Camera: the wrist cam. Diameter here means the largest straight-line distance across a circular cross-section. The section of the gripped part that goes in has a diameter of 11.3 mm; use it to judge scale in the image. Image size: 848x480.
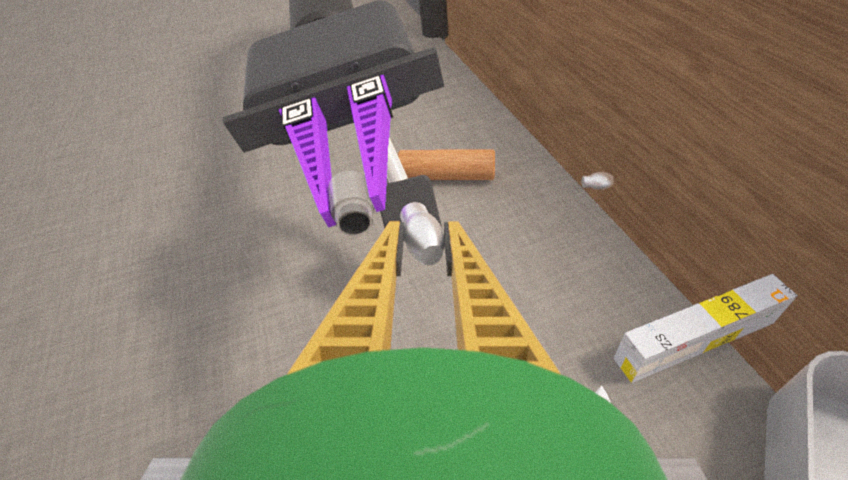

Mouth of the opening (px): (354, 223)
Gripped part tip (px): (413, 212)
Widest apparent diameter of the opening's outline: 31 px
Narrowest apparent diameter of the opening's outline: 22 px
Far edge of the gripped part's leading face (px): (414, 222)
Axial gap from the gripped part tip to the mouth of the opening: 0.8 mm
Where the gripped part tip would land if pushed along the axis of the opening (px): (412, 211)
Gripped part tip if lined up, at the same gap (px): (355, 225)
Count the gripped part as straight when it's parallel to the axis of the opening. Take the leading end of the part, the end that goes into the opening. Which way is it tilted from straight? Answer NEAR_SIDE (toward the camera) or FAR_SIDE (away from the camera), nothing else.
FAR_SIDE
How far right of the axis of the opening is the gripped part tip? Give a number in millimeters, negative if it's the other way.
+24.7
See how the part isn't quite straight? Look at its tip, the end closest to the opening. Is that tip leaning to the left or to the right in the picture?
Left
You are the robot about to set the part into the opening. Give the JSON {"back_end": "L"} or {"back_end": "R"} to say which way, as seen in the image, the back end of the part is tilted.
{"back_end": "R"}
